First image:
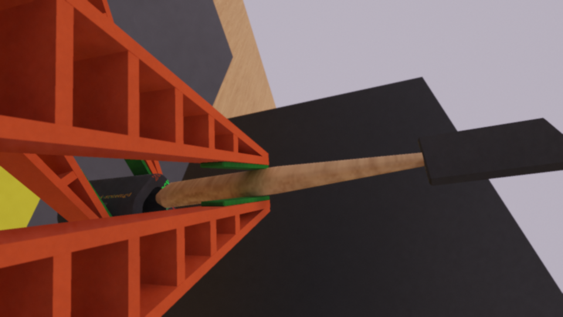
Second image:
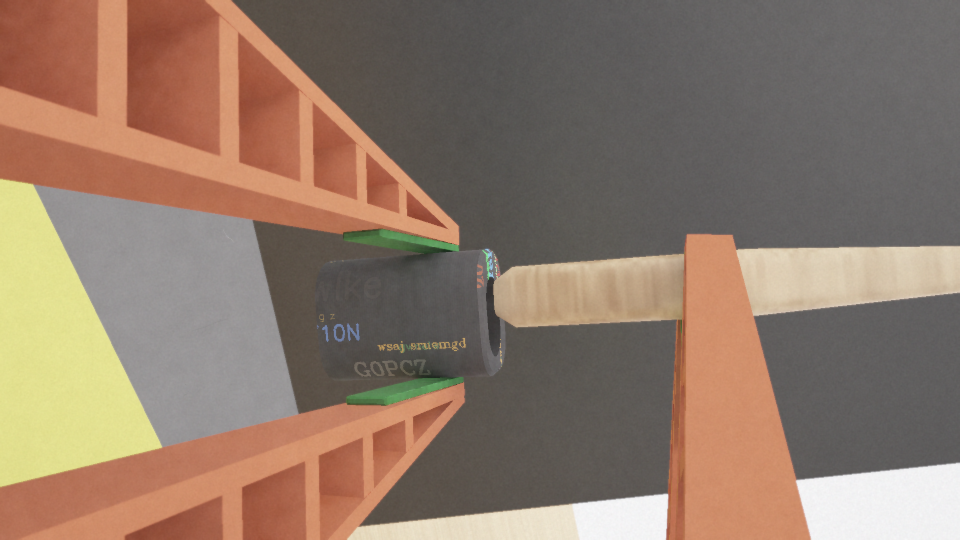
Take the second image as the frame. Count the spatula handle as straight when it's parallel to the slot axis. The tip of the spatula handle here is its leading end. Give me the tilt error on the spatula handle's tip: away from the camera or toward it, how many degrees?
Away from the camera, 3°
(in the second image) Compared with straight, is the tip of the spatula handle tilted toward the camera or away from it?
The tip is tilted 3° away from the camera.
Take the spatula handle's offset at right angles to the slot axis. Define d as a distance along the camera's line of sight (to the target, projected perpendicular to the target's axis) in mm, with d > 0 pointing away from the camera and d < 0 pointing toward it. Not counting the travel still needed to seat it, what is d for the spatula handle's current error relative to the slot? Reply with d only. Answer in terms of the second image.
-2
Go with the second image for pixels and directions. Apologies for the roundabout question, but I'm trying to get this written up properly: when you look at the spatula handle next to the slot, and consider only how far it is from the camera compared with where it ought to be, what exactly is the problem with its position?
It's too close to the camera
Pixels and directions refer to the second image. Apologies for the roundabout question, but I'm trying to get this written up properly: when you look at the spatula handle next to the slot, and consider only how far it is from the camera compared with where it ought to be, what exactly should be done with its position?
Move it farther from the camera
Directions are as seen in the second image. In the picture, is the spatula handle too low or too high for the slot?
It's too high in the picture.
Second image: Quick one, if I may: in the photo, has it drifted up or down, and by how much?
Up, 4 mm
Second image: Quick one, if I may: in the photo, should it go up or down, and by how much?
Down, 4 mm
